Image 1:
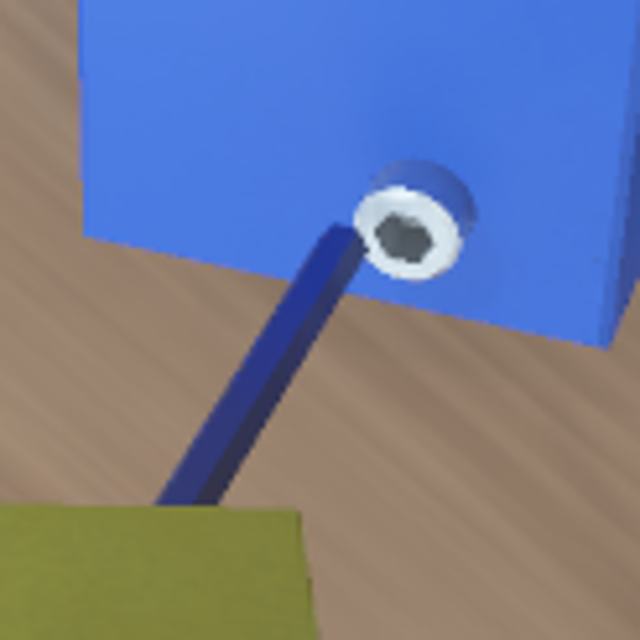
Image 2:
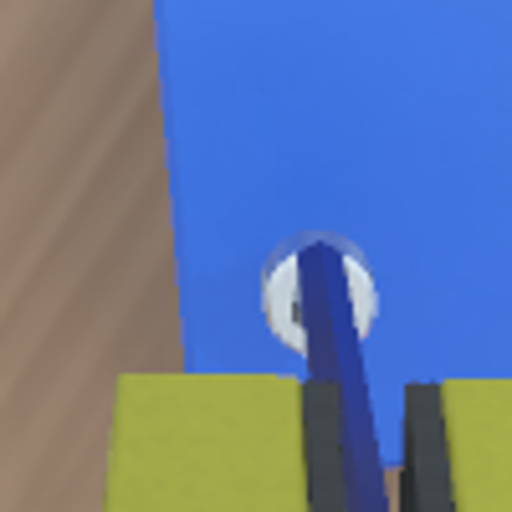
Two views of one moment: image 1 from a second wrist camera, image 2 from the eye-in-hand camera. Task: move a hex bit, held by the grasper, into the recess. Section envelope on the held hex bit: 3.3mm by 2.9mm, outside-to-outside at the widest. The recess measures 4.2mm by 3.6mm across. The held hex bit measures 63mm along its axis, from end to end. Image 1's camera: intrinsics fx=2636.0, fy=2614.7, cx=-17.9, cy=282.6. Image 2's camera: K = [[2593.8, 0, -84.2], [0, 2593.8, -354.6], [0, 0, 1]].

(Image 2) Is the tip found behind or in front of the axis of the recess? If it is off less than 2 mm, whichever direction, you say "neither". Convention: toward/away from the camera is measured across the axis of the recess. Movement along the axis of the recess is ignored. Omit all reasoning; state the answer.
in front
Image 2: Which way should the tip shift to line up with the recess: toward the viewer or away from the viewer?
away
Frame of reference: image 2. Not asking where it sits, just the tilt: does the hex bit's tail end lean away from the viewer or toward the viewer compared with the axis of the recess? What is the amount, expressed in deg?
toward, 1°
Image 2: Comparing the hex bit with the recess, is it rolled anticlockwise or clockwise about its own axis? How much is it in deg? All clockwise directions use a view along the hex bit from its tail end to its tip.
clockwise, 3°
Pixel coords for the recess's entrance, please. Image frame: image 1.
[404, 238]
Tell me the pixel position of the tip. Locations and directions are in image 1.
[345, 242]
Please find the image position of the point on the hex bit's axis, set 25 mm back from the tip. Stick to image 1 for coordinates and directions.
[202, 477]
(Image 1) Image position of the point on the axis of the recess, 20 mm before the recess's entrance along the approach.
[305, 422]
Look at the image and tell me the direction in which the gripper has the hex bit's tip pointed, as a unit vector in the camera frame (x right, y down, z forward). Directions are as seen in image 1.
[0.43, -0.55, 0.72]
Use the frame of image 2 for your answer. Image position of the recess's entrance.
[320, 306]
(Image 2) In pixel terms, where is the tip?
[319, 265]
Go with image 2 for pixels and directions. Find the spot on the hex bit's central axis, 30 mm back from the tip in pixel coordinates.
[349, 460]
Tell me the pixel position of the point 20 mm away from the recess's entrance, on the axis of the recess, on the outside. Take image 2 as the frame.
[340, 438]
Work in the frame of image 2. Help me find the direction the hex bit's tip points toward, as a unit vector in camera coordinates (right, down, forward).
[0.10, -0.09, 0.99]
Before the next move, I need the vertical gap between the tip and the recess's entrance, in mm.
2 mm
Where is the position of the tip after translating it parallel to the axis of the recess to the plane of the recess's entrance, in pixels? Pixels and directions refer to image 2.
[318, 254]
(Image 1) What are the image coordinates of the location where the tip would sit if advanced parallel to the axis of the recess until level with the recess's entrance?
[354, 226]
